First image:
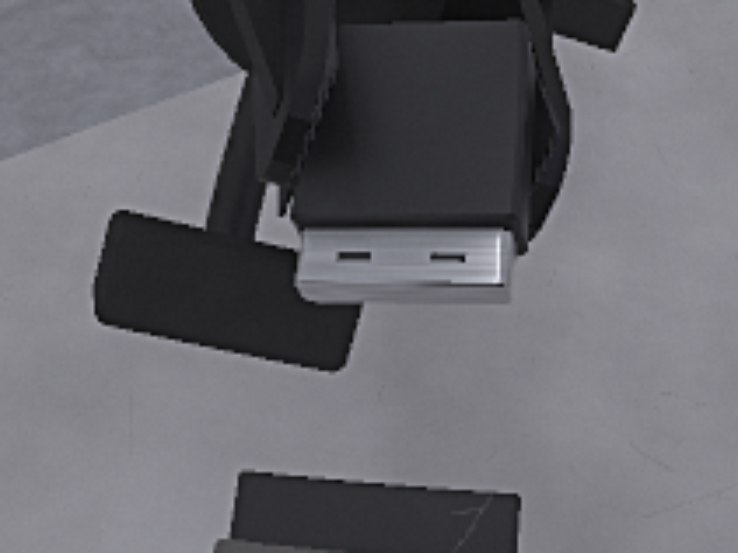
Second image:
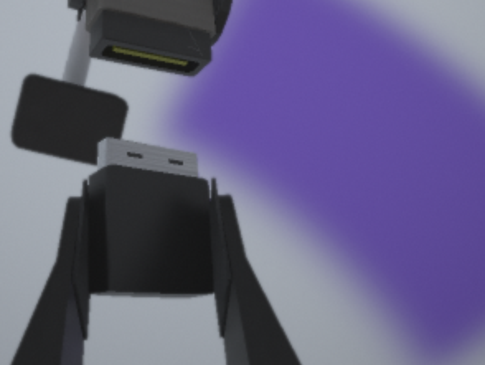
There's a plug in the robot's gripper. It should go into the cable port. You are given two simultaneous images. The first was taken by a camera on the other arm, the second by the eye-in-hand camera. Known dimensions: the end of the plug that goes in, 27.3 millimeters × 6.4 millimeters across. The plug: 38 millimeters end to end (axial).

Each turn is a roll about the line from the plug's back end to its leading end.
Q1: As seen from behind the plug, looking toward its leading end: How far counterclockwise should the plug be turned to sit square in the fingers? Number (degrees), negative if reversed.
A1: 30.4
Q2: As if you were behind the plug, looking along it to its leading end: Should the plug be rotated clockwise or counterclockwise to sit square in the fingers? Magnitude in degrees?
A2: Counterclockwise, 30.4°
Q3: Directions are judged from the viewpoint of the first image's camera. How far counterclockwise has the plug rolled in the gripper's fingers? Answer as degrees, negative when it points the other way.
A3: 30.4
